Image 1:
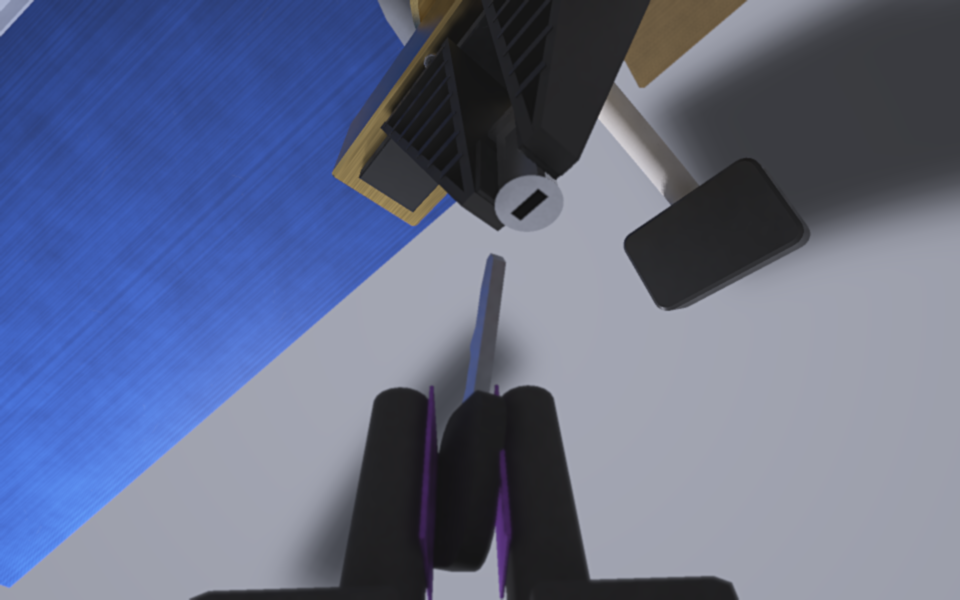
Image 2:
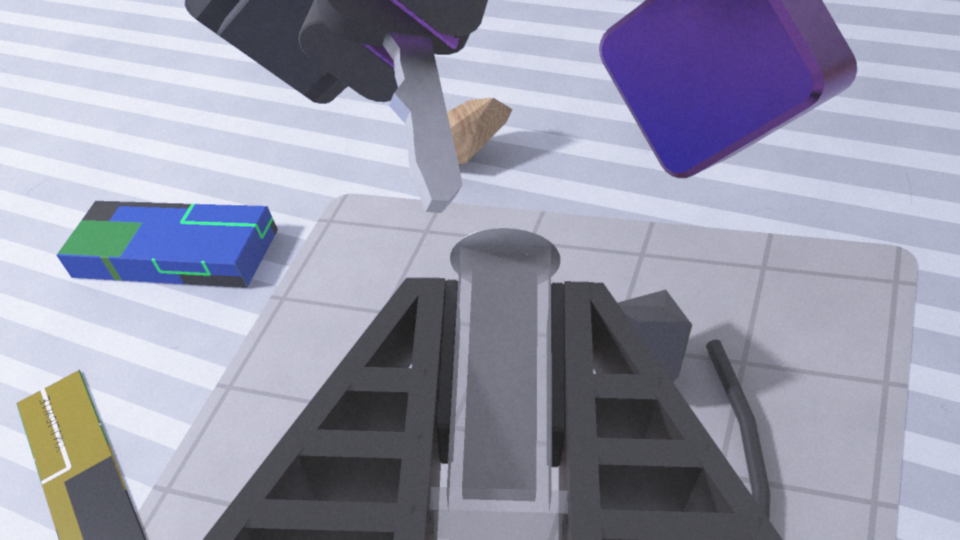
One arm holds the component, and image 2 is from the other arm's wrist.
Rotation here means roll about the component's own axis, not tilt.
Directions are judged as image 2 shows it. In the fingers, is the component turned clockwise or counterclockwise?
counterclockwise
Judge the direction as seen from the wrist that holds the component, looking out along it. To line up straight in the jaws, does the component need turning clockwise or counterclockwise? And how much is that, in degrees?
counterclockwise, 17 degrees
